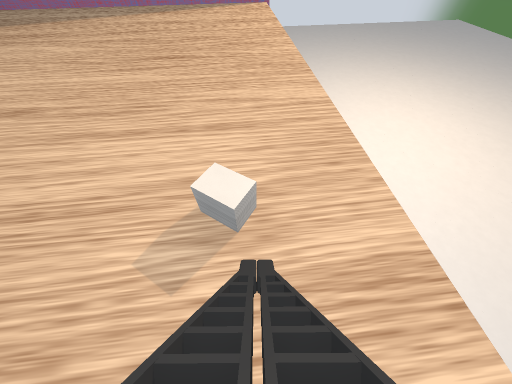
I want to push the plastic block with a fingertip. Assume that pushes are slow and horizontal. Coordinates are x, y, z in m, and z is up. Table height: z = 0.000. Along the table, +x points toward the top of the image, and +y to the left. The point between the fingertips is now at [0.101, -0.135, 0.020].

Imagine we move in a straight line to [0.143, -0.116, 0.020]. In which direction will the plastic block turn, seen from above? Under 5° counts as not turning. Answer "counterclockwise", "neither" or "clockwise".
neither

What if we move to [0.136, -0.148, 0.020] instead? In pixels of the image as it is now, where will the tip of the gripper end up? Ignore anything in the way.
[273, 220]
